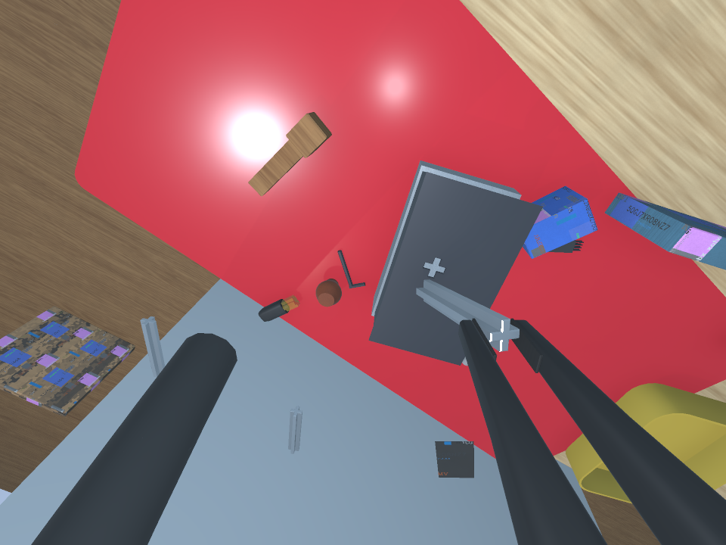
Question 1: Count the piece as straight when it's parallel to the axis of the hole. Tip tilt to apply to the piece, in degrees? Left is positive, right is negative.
-21°
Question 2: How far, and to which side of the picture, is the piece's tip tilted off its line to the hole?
21° to the left
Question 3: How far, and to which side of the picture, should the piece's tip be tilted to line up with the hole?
21° to the right
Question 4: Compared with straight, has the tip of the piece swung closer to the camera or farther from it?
farther
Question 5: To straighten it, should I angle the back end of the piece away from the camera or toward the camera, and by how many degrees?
Away from the camera, 7 degrees
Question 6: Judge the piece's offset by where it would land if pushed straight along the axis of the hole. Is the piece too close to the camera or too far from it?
Too far
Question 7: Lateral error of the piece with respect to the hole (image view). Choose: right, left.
Left
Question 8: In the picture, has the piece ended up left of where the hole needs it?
Yes
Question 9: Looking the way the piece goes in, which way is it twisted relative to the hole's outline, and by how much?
Counterclockwise, 16°
